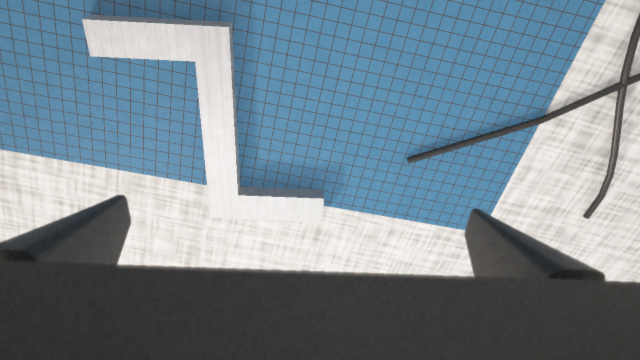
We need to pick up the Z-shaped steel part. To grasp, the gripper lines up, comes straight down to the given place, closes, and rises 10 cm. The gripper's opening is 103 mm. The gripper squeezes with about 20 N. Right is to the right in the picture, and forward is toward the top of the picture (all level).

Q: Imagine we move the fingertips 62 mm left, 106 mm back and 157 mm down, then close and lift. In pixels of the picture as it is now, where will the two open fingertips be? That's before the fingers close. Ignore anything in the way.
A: (151, 198) and (294, 204)

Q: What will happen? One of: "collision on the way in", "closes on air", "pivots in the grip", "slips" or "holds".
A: collision on the way in

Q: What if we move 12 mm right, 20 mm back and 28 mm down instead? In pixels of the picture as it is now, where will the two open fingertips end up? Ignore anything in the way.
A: (198, 206) and (468, 216)

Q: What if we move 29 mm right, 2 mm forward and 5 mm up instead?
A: (222, 212) and (569, 225)

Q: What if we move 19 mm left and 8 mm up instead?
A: (53, 226) and (412, 239)
